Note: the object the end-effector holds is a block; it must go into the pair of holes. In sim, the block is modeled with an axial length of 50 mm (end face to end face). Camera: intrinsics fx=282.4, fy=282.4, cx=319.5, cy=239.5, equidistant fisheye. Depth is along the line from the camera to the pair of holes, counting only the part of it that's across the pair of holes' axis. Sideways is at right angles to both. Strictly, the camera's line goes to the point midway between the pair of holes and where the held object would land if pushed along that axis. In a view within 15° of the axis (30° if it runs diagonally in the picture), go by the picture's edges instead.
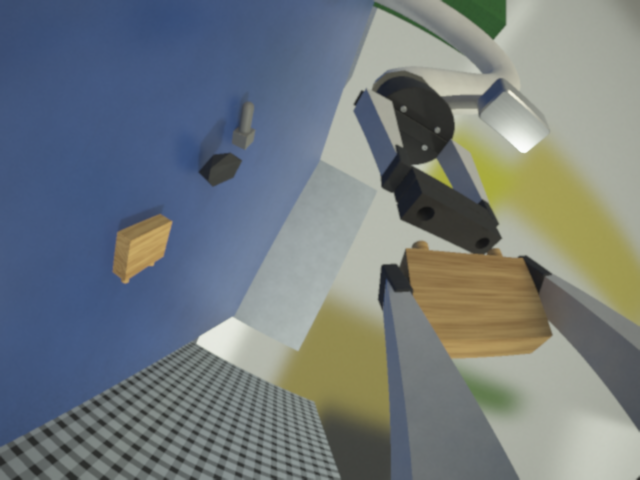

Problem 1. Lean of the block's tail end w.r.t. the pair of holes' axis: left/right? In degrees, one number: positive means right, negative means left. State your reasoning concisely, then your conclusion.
Leading end at [458, 249]
50 mm back along its center line: [484, 348]
If it were straight, that would be at [488, 349]
The difference has a component of 4.1 px left
At about 2.67 px/mm, that's 4.1 / 2.67 = 1.5 mm
Its tail end leans asin(1.5 / 50) = 2° that way, so its leading end points right
Final answer: -2

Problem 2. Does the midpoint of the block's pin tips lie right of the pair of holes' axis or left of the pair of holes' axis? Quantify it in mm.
Left, 2.5 mm

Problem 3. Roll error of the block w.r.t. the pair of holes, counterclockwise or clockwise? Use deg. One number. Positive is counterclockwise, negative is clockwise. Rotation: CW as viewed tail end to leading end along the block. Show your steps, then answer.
Across its leading end, its midline runs from [411, 245] to [499, 253]
Matched to the pair of holes, that would run from [421, 230] to [488, 265]
So it's rolled about 23° counterclockwise
Final answer: 23

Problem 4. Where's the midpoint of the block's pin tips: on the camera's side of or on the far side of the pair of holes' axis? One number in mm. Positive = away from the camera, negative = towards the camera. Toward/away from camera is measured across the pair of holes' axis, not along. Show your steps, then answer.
Leading end at [458, 249], pair of holes at [456, 229]
Gap along the axis ≈ 5.9 mm
Pushed straight in, it lands at [455, 240]
Its miss has a component of 9.1 px away from the camera
Scale that way ≈ 1.4 px/mm
Offset = 9.1 / 1.4 = 6.5 mm
Final answer: 6.5

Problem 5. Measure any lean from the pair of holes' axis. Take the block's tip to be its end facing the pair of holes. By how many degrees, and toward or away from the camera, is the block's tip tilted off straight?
3 degrees, away from the camera.

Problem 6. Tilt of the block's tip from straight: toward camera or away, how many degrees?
Away, 3°

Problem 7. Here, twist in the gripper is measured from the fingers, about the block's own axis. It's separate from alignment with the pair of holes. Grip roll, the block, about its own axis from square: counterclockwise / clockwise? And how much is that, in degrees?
Clockwise, 1°
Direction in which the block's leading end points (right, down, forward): [0.10, -0.69, 0.71]
